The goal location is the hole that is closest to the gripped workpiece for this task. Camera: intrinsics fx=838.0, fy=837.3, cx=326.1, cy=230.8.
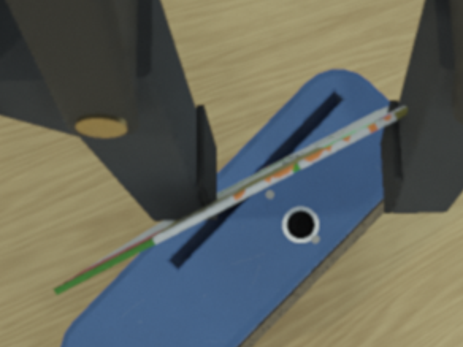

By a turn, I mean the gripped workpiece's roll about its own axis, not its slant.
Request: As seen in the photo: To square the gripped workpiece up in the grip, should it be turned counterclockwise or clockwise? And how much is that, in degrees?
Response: Clockwise, 26°
